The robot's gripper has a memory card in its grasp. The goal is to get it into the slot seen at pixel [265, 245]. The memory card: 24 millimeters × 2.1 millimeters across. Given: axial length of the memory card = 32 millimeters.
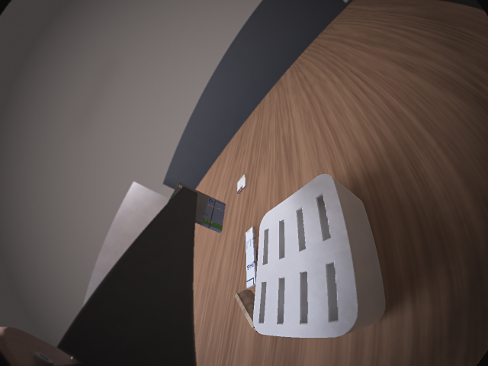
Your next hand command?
Tilt the memory card's tail end 6° toward the viewer, pivoting on its leading end. Turn it 17° clockwise, as seen from its tail end. Move the memory card 7.4 mm toward the bottom of the picture and 0.8 mm away from the viewer. Then guide it straight in.

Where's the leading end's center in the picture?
[223, 217]

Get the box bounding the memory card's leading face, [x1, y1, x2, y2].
[220, 203, 225, 233]

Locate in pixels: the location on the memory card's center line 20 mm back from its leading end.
[191, 203]

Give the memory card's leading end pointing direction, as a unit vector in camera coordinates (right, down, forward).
[0.87, 0.42, 0.25]

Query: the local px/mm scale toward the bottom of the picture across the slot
1.5

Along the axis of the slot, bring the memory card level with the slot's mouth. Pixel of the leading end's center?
[270, 235]
